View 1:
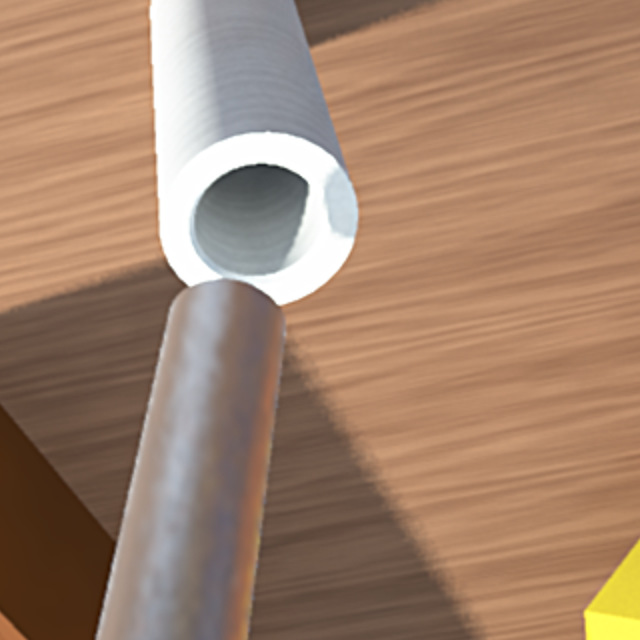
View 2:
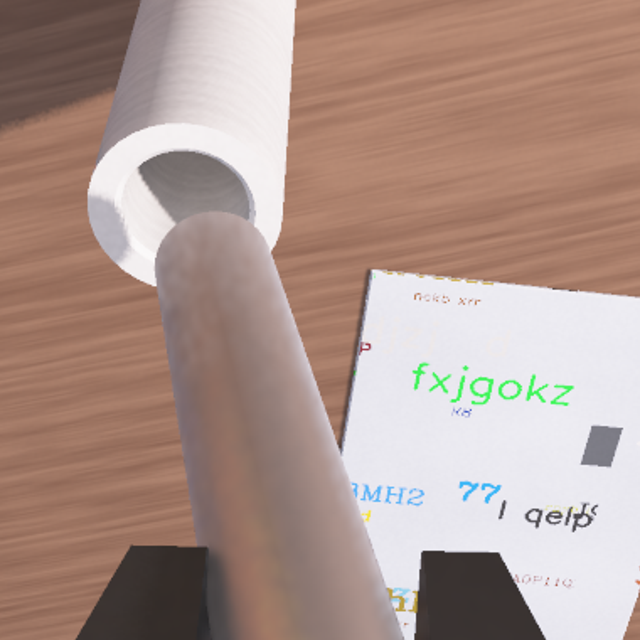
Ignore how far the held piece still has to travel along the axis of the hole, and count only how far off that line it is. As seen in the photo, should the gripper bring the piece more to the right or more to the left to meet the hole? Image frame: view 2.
It should bring it more to the left.
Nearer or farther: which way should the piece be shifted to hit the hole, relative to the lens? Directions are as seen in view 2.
Farther
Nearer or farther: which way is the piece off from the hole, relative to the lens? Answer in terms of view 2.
Nearer
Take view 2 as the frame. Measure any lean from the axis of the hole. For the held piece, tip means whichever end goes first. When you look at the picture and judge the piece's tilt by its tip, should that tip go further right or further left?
The tip should go further right.
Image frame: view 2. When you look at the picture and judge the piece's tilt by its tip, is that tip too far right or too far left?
The tip is too far left.
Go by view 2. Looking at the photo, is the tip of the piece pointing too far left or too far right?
It's pointing too far left.
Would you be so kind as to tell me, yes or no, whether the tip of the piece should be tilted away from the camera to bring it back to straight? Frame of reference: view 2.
No
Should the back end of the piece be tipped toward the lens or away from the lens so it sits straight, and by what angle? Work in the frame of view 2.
Away from the lens, 11°
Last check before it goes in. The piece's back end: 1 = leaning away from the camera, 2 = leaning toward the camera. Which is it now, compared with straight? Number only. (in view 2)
2
